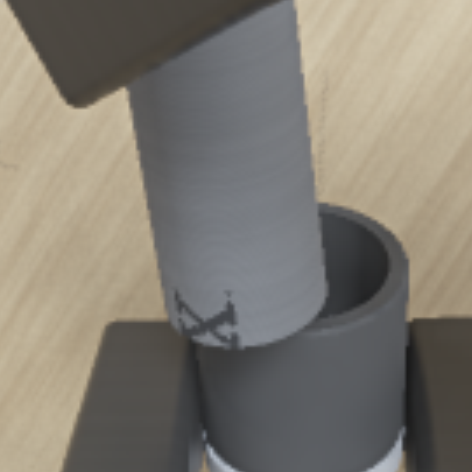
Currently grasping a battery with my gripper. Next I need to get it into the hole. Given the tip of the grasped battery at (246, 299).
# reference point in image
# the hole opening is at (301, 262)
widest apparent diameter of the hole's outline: 176 px
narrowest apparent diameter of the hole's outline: 109 px
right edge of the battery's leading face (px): (327, 292)
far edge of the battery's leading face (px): (246, 252)
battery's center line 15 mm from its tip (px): (226, 156)
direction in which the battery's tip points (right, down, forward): [0.09, 0.83, 0.56]
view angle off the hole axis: 52 deg
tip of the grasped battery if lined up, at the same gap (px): (301, 256)
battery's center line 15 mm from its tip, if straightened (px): (241, 159)
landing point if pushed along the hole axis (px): (246, 306)
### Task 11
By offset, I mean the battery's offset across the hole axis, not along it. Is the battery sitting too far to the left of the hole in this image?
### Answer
Yes
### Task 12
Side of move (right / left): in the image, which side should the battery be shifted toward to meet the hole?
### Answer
Right
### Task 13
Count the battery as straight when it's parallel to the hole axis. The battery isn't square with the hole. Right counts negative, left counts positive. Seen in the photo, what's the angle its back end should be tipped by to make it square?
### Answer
-5°
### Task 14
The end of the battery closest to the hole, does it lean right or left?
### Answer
It leans right.
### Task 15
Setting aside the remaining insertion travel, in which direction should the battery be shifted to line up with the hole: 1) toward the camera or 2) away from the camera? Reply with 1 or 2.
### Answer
2
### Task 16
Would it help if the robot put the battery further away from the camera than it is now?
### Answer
Yes
